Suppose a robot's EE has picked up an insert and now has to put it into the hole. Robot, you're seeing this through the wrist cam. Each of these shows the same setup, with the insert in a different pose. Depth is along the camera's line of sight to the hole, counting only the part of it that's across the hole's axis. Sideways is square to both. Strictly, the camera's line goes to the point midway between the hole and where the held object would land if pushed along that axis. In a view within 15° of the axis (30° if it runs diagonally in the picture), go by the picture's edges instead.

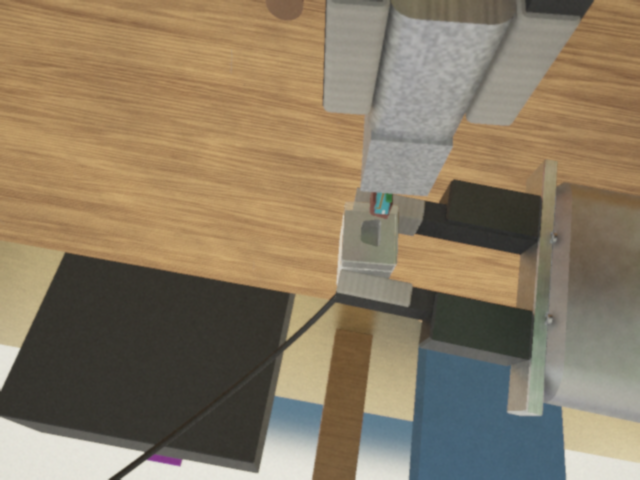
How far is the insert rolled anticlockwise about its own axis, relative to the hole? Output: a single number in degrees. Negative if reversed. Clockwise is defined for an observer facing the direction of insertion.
0
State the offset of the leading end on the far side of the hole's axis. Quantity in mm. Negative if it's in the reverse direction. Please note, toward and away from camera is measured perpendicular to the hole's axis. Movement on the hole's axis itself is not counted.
0.0
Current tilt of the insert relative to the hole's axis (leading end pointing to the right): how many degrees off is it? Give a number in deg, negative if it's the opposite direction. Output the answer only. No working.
0
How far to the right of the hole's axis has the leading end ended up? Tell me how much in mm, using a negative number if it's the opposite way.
0.0
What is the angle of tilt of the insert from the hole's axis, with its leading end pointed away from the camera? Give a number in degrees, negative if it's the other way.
0
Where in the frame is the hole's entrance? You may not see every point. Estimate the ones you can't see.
(370, 232)
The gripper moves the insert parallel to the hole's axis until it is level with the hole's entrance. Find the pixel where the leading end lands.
(370, 232)

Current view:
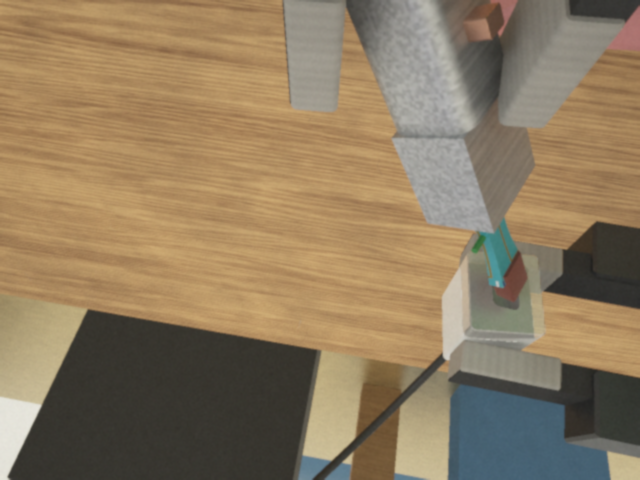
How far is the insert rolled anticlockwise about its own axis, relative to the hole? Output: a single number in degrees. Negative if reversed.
-28
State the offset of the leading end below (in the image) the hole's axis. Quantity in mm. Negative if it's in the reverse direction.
0.2
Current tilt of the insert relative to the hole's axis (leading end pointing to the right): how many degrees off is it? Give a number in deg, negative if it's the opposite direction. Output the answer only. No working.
24
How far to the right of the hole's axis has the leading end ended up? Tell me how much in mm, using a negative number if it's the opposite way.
0.5
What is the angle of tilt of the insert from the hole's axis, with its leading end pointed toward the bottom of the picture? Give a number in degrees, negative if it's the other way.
23
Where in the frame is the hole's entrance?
(505, 291)
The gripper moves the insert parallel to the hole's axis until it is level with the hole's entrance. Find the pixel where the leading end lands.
(507, 292)

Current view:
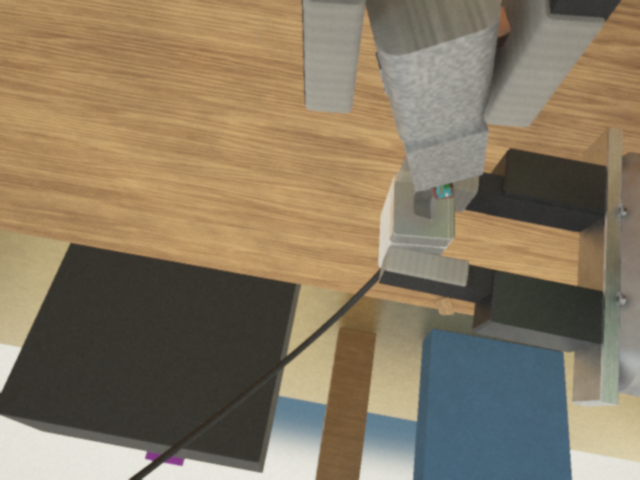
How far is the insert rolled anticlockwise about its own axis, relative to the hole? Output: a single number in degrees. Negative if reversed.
15
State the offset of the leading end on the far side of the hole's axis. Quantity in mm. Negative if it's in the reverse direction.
4.4
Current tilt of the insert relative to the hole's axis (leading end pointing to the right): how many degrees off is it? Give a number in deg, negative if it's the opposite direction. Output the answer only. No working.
11
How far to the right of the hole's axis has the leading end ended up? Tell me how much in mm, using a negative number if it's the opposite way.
2.3
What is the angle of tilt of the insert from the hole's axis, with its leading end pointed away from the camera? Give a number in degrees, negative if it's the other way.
12
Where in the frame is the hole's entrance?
(424, 203)
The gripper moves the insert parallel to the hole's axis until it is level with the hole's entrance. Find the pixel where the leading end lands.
(435, 196)

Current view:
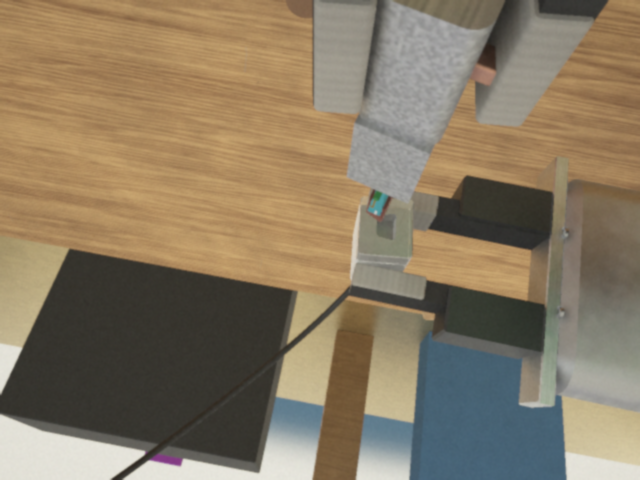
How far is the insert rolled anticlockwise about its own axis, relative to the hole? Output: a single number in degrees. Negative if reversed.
-21
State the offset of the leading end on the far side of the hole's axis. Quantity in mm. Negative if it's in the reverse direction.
-6.3
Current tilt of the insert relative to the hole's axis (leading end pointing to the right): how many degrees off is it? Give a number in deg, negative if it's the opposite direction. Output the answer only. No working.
0
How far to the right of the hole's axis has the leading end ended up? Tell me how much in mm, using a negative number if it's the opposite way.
-5.0
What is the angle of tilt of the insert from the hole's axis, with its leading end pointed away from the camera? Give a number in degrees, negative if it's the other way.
0
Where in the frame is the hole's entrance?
(386, 226)
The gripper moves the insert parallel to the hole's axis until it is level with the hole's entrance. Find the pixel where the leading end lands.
(369, 236)

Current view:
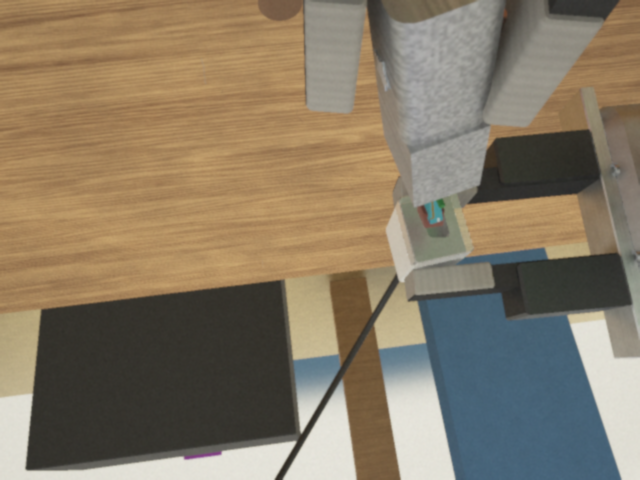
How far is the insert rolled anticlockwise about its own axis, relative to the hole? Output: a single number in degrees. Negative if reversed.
4
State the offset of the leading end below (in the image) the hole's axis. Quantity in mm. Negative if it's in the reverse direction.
0.5
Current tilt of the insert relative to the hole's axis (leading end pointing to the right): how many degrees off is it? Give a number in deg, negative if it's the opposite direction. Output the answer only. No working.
10
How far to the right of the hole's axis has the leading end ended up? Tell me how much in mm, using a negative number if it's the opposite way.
-4.5
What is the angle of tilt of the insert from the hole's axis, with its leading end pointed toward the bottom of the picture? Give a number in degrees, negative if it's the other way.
9
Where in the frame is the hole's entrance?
(435, 223)
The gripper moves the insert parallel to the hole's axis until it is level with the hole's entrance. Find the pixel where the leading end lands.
(423, 225)

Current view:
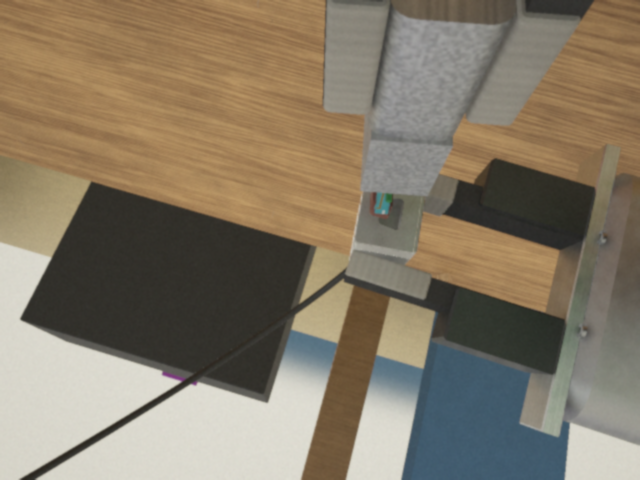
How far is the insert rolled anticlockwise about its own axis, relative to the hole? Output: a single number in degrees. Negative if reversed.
6
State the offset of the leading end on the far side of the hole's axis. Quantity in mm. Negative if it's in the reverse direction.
0.6
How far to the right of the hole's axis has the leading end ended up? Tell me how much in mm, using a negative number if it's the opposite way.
-4.7
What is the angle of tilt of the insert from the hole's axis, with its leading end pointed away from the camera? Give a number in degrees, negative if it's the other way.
-7
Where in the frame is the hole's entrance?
(391, 212)
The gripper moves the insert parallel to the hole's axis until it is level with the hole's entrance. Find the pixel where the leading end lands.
(378, 206)
